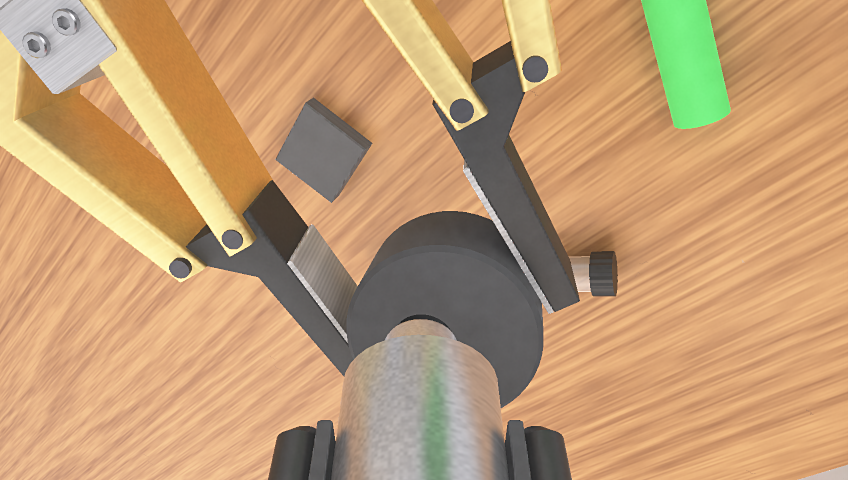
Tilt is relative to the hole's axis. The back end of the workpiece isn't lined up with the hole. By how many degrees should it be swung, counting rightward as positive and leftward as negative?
-12°
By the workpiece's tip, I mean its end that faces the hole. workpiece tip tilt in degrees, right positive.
-12
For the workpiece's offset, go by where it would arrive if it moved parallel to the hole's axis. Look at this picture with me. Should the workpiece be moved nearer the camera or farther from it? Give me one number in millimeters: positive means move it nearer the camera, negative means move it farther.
-11.5 mm
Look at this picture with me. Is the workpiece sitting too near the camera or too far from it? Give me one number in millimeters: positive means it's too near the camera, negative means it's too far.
+11.5 mm
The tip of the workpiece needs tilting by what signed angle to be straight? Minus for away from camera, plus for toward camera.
-15°
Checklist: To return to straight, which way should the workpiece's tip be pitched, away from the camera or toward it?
The tip should be pitched 15° away from the camera.
